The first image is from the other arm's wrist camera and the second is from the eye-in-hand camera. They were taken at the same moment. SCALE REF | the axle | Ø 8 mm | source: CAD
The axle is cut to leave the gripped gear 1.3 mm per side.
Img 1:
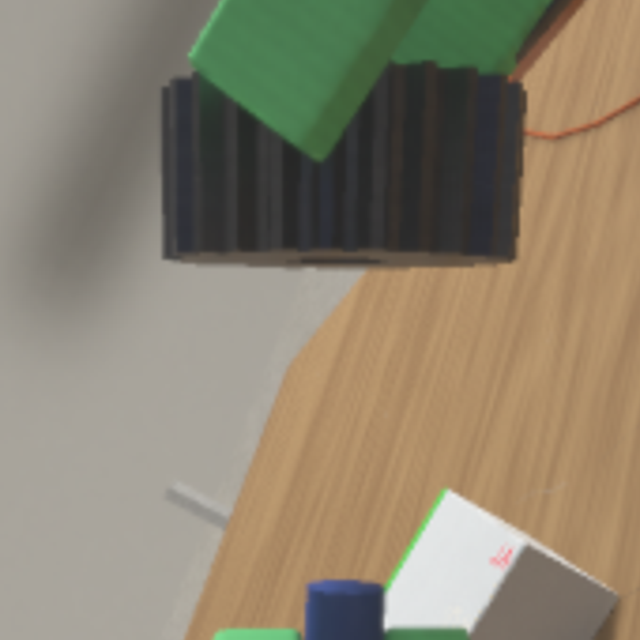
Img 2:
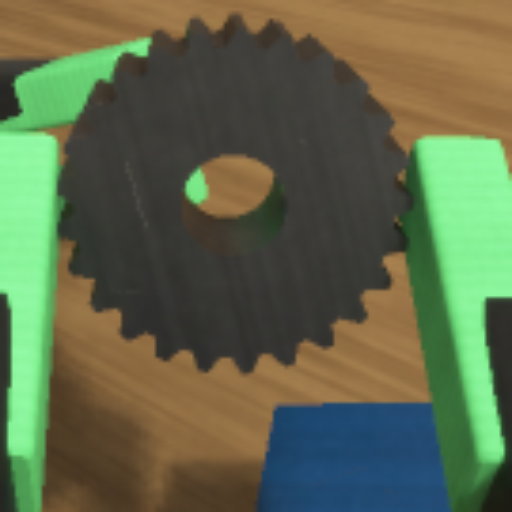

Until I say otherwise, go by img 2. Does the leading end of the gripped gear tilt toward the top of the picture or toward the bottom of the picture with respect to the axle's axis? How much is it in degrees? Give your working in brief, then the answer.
Leading end at (227, 172)
10 mm back along its center line: (231, 193)
If it were straight, that would be at (233, 193)
The difference has a component of 0.0 px toward the bottom of the picture
At about 9.19 px/mm, that's 0.0 / 9.19 = 0.0 mm
Its tail end leans asin(0.0 / 10) = 0° that way
=> 0°
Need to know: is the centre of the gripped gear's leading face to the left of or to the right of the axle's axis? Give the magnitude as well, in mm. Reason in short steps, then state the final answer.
Leading end at (227, 172), axle at (132, 151)
Gap along the axis ≈ 31.7 mm
Pushed straight on, it lands at (212, 121)
Its miss has a component of 78.9 px to the right
Scale that way ≈ 7.22 px/mm
Offset = 78.9 / 7.22 = 10.9 mm
=> right, 10.9 mm
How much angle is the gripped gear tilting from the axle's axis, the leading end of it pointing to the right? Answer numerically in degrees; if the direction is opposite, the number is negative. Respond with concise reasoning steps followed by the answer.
Leading end at (227, 172)
10 mm back along its center line: (231, 193)
If it were straight, that would be at (233, 193)
The difference has a component of 2.6 px to the left
At about 9.54 px/mm, that's 2.6 / 9.54 = 0.3 mm
Its tail end leans asin(0.3 / 10) = 2° that way, so its leading end points to the right
=> 2
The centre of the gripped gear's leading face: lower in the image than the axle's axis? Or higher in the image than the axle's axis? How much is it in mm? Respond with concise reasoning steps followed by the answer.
Leading end at (227, 172), axle at (132, 151)
Gap along the axis ≈ 31.7 mm
Pushed straight on, it lands at (212, 121)
Its miss has a component of 29.7 px toward the top of the picture
Scale that way ≈ 7.03 px/mm
Offset = 29.7 / 7.03 = 4.2 mm
=> higher, 4.2 mm
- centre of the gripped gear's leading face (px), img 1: (337, 260)
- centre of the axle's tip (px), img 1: (346, 586)
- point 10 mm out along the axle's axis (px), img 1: (349, 485)
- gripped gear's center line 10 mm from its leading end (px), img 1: (340, 155)
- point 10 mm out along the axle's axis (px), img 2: (132, 166)
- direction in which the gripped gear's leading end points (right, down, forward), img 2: [0.04, -0.20, 0.98]
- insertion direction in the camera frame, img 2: [0.01, -0.20, 0.98]
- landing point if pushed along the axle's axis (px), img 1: (329, 567)
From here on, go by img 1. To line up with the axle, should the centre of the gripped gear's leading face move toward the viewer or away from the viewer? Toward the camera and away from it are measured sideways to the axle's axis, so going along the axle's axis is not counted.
toward
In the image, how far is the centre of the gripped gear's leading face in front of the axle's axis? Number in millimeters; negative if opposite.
-11.6
